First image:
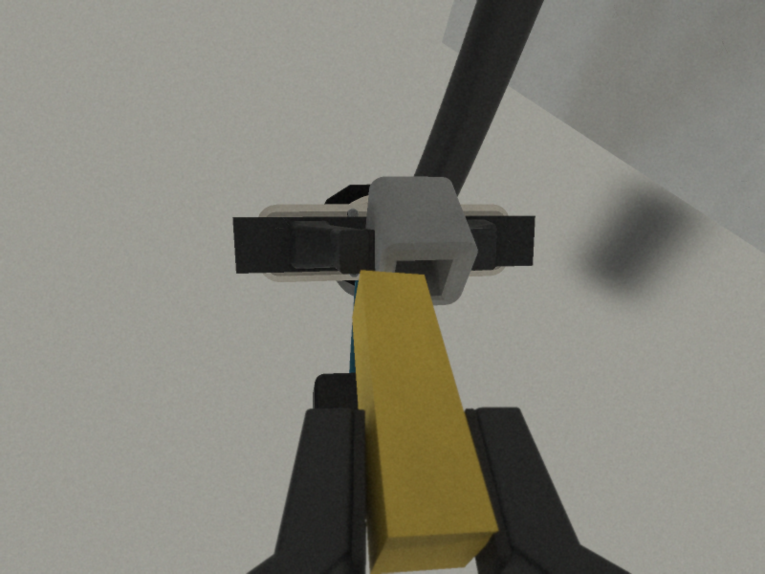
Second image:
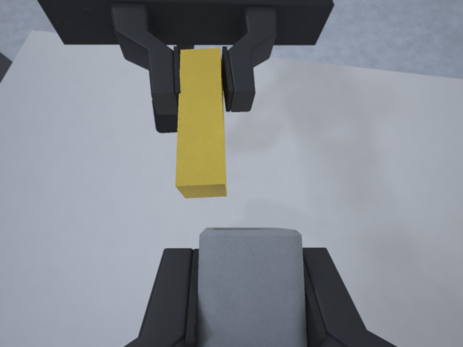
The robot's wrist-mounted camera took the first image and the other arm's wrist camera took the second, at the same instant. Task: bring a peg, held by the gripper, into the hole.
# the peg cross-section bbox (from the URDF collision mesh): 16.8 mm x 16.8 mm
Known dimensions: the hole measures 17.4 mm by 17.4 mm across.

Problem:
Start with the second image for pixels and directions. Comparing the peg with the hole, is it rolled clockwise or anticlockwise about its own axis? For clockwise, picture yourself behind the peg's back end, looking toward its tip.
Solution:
clockwise
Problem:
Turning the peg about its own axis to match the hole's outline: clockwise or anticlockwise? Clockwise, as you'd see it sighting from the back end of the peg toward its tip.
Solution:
anticlockwise
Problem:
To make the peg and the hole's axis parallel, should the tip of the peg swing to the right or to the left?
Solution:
left
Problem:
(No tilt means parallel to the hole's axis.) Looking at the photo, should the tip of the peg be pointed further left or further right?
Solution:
It should be pointed further left.
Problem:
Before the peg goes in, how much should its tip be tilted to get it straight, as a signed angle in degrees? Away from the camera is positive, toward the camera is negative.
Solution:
+9°
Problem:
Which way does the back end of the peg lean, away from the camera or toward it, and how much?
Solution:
Away from the camera, 9 degrees.
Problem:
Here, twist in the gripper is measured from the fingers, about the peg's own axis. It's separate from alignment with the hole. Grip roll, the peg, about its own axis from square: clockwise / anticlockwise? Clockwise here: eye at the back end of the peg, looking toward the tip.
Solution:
clockwise
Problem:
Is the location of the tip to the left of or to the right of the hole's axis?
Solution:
left
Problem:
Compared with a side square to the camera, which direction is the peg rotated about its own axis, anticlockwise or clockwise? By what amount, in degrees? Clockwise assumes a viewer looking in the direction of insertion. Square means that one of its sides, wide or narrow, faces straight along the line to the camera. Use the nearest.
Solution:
clockwise, 8°
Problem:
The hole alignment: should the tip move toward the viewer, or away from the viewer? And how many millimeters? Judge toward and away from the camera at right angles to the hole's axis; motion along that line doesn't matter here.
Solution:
toward, 9.1 mm
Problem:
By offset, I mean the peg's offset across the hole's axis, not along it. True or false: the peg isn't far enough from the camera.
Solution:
False
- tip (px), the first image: [387, 296]
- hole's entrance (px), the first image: [421, 281]
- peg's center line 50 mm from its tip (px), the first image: [419, 486]
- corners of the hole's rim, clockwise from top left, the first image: [397, 263], [454, 261], [442, 297], [390, 299]
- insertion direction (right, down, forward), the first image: [-0.13, -0.76, 0.64]
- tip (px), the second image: [203, 191]
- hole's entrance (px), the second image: [243, 228]
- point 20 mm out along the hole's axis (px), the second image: [242, 168]
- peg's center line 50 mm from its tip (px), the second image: [203, 82]
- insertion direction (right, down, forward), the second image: [0.00, 0.98, -0.20]
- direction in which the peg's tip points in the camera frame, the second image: [0.04, 0.94, -0.35]
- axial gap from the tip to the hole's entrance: 13.0 mm
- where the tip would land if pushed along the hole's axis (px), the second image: [202, 227]
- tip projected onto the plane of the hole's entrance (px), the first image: [381, 261]
